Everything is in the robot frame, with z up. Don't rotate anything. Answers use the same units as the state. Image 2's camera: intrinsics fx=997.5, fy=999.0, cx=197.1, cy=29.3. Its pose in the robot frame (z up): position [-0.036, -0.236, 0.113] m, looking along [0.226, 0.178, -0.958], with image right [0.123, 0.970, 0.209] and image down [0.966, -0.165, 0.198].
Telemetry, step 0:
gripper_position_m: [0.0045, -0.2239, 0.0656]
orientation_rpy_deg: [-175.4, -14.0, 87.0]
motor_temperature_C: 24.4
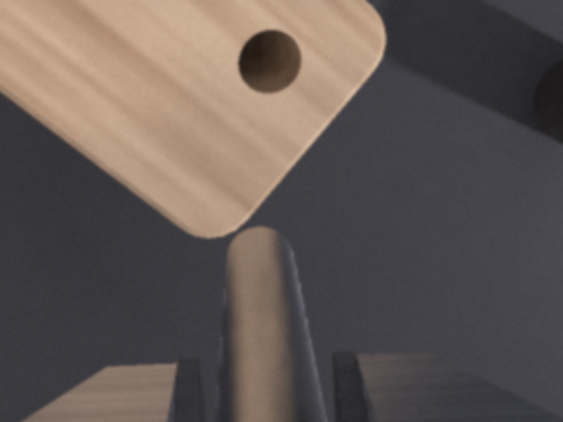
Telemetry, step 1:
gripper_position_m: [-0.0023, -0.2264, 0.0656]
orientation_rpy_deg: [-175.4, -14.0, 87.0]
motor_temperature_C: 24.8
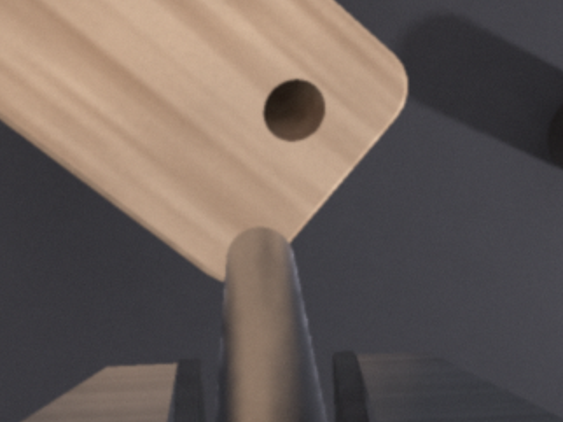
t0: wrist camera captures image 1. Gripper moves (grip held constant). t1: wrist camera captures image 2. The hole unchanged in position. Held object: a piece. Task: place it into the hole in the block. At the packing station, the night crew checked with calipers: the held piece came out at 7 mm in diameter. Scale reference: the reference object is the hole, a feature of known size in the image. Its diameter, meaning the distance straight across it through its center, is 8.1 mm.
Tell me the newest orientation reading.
[-175.4, -14.0, 87.0]
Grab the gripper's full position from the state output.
[-0.0023, -0.2264, 0.0656]
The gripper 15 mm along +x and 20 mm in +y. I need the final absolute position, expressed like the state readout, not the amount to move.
[0.0127, -0.2064, 0.0656]
